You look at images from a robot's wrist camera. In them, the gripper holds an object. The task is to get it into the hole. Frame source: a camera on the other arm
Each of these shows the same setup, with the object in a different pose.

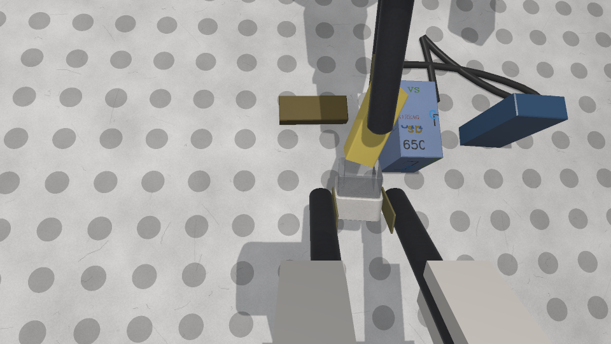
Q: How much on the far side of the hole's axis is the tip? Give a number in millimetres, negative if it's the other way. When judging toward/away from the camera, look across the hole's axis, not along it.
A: 2
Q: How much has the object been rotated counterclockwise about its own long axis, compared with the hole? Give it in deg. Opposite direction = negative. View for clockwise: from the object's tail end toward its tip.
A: 4

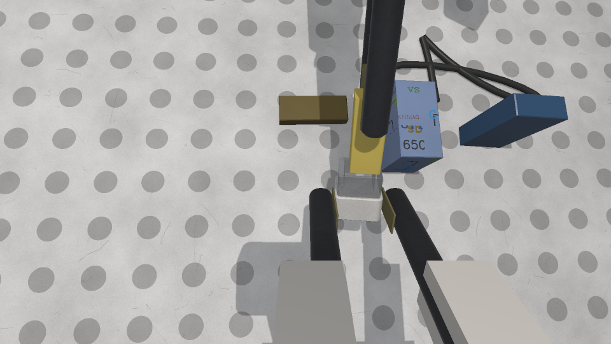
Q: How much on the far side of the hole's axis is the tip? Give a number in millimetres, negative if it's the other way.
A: -1
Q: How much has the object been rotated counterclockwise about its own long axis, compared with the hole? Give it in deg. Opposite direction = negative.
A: 0

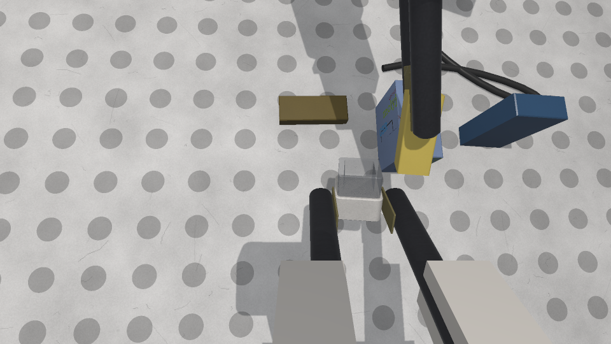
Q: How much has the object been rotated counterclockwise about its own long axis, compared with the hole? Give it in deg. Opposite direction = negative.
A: -3

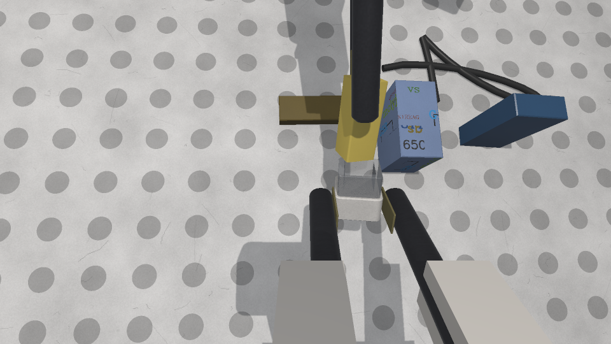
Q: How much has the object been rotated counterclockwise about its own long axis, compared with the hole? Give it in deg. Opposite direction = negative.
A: 24

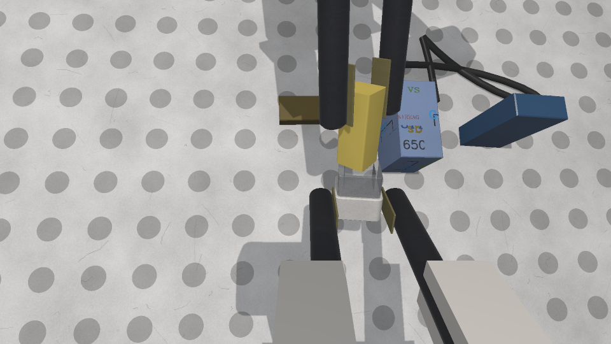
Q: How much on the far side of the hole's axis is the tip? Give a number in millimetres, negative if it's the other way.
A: -1
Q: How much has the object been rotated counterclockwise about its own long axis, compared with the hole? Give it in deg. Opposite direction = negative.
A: -34

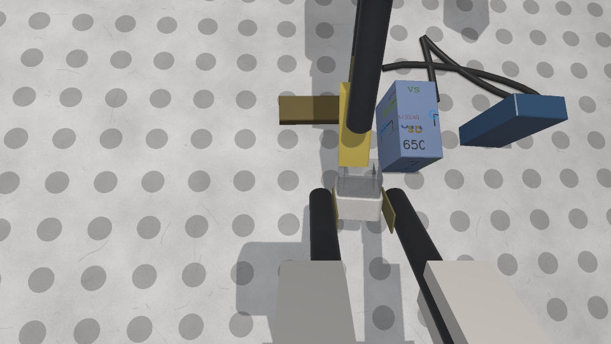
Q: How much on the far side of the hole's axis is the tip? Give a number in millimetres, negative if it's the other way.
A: 2
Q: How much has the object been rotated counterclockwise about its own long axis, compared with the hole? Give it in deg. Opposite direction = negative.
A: -1

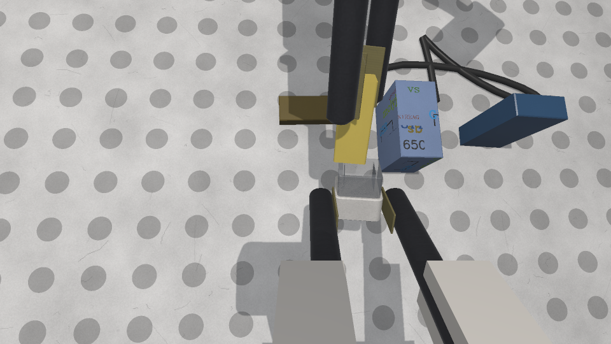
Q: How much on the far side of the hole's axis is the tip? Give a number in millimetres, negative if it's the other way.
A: -6
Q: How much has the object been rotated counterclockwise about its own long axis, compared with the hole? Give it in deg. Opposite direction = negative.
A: 0

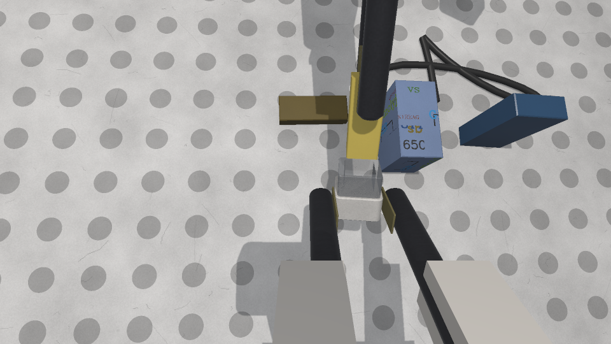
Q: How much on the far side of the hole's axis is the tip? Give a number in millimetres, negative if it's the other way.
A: 0
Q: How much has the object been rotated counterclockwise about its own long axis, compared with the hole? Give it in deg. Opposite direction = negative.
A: 0
